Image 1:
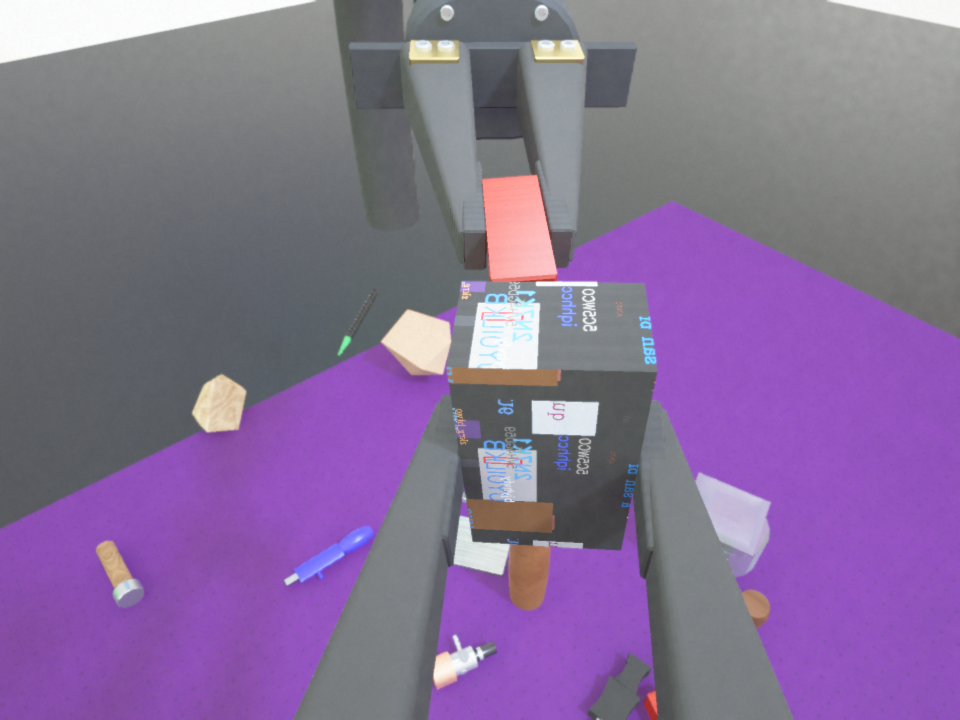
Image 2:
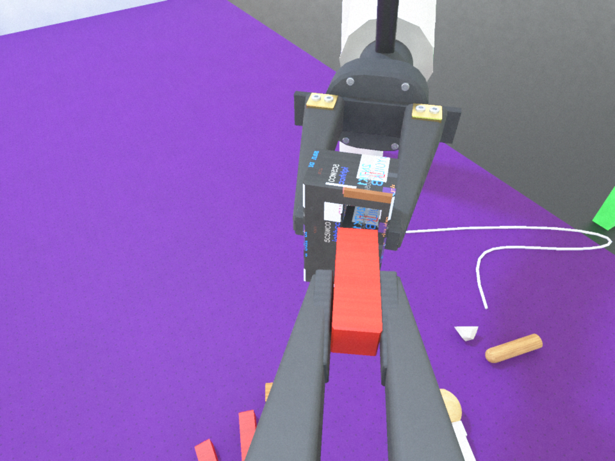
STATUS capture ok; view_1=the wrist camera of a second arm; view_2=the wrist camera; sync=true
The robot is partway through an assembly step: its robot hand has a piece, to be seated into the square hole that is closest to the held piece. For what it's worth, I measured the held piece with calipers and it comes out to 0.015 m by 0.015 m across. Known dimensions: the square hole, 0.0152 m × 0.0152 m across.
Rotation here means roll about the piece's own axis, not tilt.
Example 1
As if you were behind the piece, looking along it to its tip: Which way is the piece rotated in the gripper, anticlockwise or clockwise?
clockwise
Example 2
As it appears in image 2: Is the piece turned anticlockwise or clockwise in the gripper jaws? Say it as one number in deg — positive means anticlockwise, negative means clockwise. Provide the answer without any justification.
-4
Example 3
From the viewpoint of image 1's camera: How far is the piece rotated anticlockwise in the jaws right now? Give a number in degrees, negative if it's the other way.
4
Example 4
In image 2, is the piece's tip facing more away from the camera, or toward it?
away
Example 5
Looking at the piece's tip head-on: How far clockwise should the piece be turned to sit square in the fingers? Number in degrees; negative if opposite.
4
